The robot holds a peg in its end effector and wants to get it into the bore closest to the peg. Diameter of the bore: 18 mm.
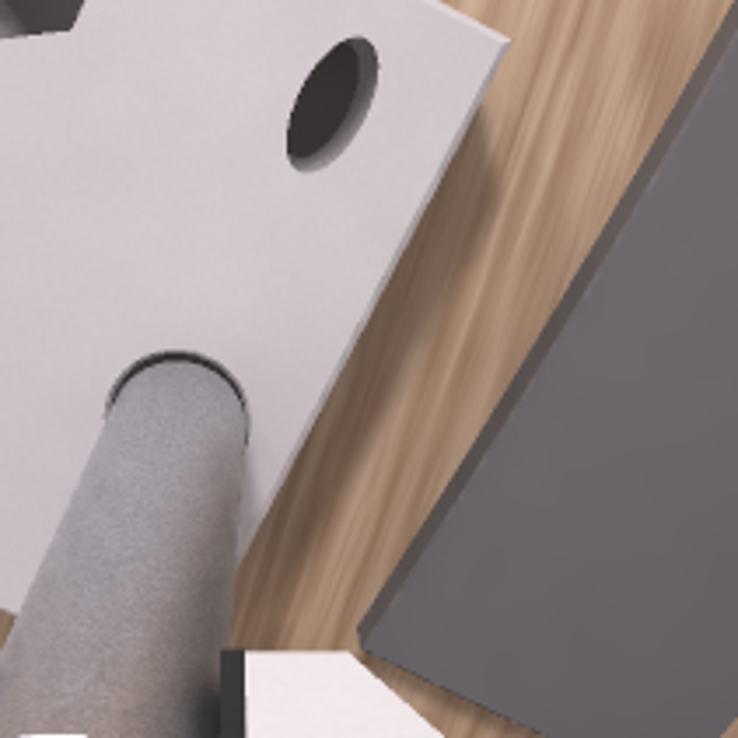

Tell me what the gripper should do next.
It's lined up and straight, so guide it straight in.
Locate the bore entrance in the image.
(177,421)
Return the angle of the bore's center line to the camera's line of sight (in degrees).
18°
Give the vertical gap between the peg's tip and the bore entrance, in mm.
1.9 mm
